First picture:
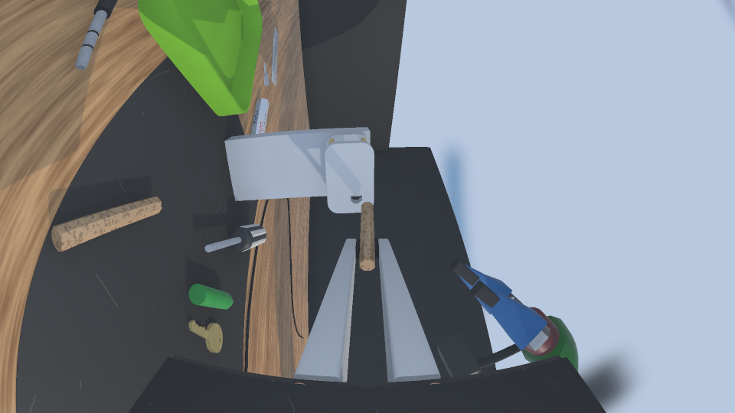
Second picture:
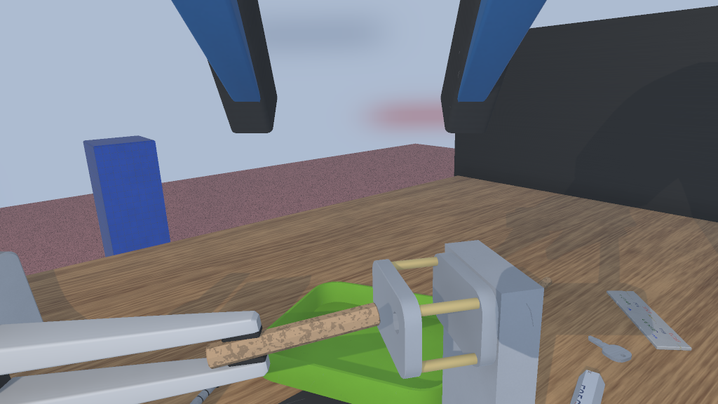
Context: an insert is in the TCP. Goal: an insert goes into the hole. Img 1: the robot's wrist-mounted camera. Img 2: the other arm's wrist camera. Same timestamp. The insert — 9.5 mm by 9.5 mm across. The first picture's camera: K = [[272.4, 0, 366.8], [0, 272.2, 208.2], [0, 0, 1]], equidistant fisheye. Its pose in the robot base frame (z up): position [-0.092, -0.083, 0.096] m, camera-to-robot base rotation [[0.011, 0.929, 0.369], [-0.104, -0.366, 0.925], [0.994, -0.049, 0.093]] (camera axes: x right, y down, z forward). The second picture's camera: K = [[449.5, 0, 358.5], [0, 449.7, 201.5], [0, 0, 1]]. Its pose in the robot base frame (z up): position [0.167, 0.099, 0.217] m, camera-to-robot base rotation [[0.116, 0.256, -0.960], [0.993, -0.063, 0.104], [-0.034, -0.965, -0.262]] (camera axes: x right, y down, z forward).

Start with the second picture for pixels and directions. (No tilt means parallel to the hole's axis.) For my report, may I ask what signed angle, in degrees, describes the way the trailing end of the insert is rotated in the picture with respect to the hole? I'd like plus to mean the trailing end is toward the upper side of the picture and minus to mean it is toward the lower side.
-6.4°
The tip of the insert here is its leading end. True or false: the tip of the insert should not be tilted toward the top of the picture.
True
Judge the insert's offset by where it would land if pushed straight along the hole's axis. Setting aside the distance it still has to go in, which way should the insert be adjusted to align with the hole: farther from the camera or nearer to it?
Farther
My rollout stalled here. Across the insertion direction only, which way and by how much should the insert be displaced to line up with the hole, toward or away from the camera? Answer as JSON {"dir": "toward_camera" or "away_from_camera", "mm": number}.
{"dir": "away_from_camera", "mm": 7.6}
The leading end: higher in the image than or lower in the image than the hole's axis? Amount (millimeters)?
higher, 5.1 mm
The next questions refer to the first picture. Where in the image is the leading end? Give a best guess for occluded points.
(367, 206)
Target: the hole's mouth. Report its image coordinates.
(356, 198)
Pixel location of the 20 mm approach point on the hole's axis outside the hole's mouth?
(358, 208)
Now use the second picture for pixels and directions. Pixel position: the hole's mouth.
(396, 322)
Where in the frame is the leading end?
(377, 313)
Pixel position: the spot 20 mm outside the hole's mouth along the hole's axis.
(353, 328)
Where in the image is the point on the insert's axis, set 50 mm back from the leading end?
(264, 342)
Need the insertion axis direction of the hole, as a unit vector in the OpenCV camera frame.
[0.98, -0.08, 0.18]
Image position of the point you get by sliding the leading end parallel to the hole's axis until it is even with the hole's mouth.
(398, 310)
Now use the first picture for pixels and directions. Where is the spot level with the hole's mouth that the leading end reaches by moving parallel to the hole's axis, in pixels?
(366, 201)
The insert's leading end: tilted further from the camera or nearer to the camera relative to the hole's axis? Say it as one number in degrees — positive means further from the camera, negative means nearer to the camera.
-1.4
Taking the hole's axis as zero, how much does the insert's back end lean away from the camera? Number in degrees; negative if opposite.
+1.4
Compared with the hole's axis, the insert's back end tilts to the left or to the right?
left
